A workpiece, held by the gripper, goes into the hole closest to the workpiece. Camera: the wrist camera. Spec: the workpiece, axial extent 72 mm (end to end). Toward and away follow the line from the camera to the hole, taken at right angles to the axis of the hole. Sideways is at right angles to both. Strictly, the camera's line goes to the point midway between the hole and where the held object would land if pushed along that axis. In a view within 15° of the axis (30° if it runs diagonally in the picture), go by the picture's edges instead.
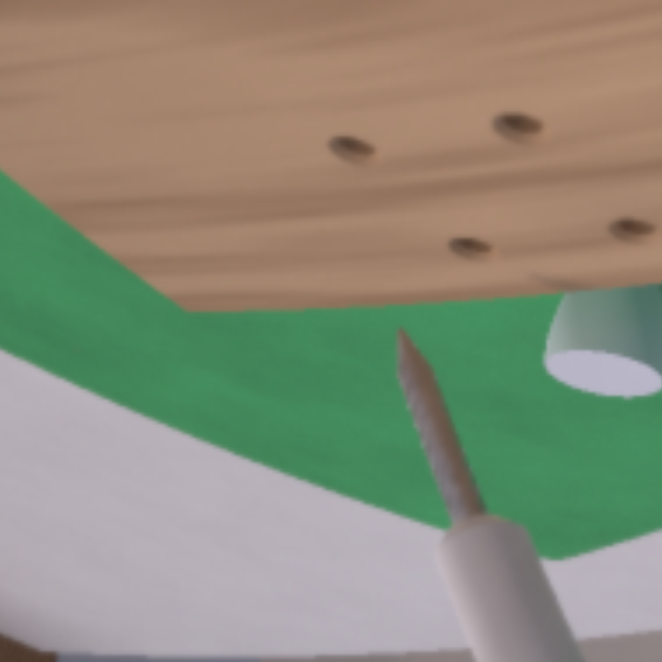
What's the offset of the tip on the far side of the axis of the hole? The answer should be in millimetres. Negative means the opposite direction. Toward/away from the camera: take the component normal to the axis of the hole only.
-2.7

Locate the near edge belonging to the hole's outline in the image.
(475, 242)

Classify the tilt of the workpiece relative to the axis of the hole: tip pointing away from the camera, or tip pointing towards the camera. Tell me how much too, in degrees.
Away, 12°

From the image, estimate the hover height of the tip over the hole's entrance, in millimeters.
12.5 mm

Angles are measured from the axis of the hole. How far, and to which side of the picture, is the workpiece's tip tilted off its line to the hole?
27° to the left

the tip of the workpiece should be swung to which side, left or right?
right

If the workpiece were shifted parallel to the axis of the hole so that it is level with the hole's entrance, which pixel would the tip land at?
(424, 225)

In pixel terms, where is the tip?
(400, 329)

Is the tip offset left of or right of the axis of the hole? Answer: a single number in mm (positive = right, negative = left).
-5.6

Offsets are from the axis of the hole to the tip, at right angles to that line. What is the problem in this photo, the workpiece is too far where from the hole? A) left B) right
A

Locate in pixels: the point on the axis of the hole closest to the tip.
(451, 352)

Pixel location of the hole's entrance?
(473, 250)

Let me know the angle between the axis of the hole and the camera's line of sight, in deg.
65°

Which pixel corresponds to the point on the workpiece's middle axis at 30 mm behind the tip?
(498, 586)
